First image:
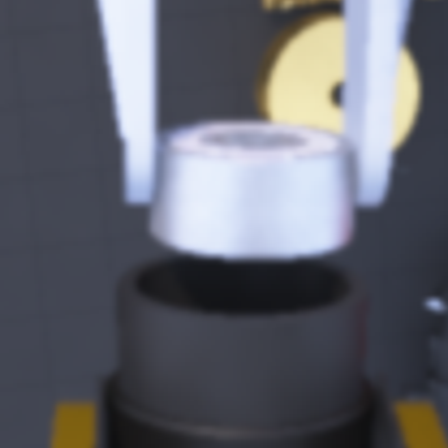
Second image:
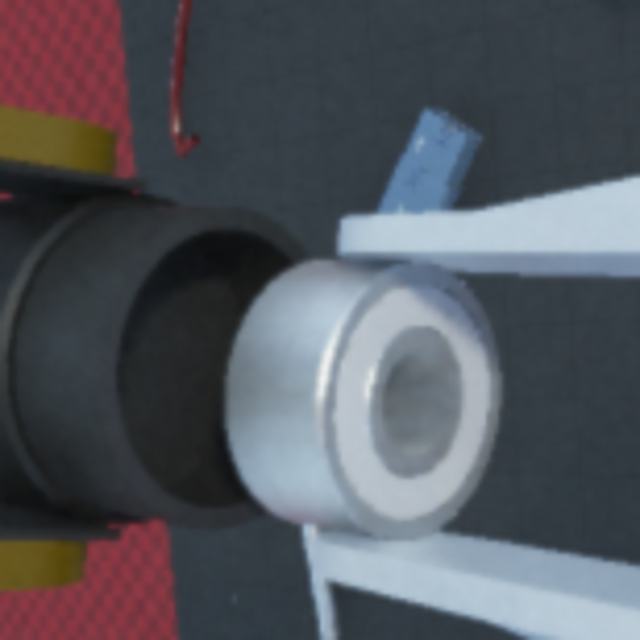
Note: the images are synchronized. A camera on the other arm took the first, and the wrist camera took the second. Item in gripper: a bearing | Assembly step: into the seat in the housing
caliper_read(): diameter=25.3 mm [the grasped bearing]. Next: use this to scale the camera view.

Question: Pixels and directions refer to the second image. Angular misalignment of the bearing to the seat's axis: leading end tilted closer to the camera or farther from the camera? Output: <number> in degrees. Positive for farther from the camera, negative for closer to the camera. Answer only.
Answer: 0
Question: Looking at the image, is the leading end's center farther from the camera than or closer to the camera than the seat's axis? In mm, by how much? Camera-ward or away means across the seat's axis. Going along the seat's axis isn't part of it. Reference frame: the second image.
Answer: Farther, 8 mm
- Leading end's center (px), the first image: (251, 229)
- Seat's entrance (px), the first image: (242, 283)
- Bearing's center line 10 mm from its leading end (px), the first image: (252, 151)
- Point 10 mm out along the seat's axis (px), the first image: (244, 202)
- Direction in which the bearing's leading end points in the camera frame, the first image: [0.00, 0.95, 0.30]
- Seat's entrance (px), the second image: (227, 369)
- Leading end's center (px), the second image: (322, 392)
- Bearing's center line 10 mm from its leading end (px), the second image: (404, 401)
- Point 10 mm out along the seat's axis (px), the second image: (304, 376)
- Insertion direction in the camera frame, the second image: [-0.69, -0.08, 0.72]
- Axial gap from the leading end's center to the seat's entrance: 4 mm
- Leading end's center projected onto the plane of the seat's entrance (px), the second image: (289, 389)
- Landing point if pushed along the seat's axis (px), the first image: (250, 264)
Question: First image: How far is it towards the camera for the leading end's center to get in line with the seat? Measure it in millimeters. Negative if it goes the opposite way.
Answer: +9
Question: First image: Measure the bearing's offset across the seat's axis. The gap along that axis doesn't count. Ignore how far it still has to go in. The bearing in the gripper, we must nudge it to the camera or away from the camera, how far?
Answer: To the camera, 9 mm.
